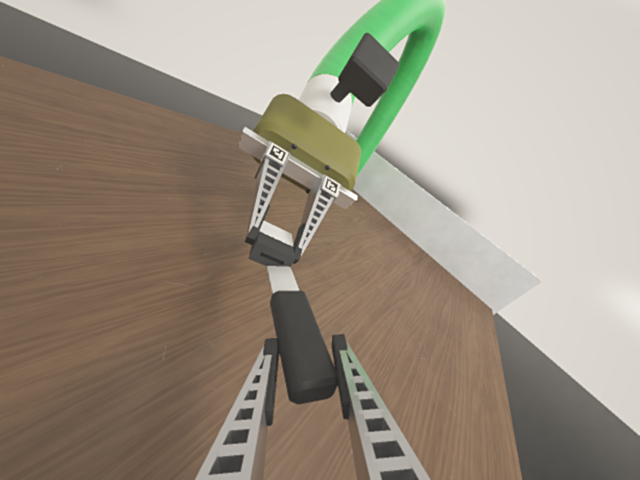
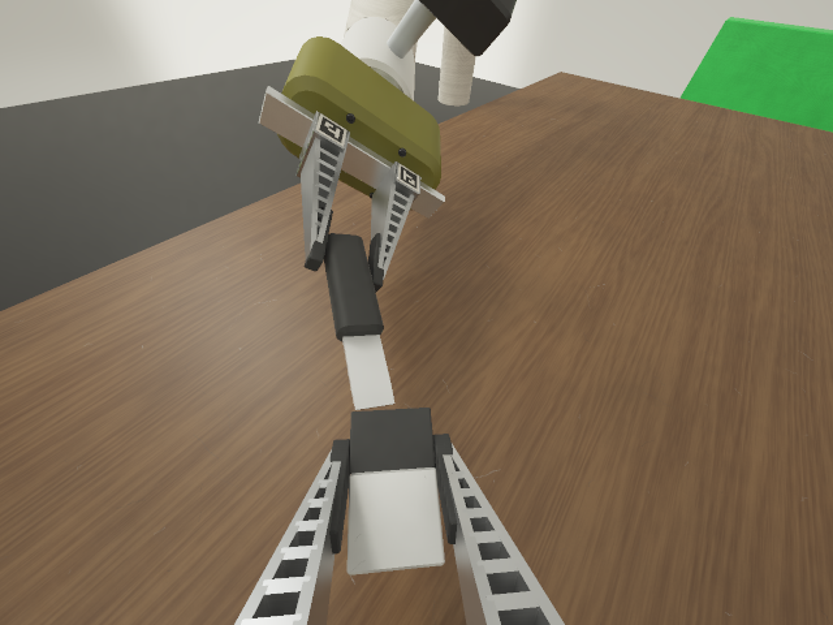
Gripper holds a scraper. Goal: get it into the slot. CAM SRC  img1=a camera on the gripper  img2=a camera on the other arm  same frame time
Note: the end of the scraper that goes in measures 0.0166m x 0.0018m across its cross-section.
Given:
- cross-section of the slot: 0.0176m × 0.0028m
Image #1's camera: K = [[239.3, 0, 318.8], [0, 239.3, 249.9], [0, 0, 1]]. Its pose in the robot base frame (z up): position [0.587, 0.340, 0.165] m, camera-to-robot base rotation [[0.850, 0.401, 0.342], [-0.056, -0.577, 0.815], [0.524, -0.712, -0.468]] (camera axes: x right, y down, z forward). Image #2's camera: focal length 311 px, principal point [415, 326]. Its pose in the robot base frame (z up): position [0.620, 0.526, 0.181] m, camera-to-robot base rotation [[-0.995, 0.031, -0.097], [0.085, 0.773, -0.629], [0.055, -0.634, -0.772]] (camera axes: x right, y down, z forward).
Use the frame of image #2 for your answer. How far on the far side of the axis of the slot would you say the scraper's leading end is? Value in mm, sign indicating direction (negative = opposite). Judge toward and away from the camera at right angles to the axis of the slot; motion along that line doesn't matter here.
2.3
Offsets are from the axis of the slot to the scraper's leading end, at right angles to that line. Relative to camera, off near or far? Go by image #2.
Far
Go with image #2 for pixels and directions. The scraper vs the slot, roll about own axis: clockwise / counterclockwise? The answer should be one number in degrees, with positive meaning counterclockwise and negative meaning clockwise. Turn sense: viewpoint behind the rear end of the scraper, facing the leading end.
17
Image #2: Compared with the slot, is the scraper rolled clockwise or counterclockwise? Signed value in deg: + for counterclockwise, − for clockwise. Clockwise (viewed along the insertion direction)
17
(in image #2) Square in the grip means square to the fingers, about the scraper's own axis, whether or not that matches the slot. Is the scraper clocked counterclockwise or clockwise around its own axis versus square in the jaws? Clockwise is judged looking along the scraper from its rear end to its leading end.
clockwise
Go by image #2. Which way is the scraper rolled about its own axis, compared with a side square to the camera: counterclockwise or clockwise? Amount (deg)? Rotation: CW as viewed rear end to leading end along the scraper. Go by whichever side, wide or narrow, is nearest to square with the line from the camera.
counterclockwise, 17°
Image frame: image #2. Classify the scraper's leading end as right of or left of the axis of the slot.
left
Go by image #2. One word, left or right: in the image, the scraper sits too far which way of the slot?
left
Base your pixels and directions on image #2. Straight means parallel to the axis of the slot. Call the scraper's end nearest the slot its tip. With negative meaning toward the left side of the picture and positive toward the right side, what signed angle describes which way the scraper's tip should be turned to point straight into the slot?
-11°
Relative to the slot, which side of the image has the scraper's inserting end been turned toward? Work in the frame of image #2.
Right
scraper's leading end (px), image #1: [278, 266]
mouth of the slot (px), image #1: [272, 258]
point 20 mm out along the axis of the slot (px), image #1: [271, 273]
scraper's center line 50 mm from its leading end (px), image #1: [294, 319]
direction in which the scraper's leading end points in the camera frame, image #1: [-0.30, -0.51, 0.81]
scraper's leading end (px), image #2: [375, 407]
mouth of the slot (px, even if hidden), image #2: [391, 413]
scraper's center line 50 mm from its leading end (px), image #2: [354, 303]
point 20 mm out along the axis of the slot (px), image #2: [389, 365]
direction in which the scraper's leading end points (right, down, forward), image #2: [0.26, 0.85, -0.45]
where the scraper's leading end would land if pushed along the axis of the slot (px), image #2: [375, 416]
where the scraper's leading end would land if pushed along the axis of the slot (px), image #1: [278, 264]
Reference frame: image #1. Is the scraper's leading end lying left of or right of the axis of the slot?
right
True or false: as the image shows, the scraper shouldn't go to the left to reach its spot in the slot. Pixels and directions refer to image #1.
False
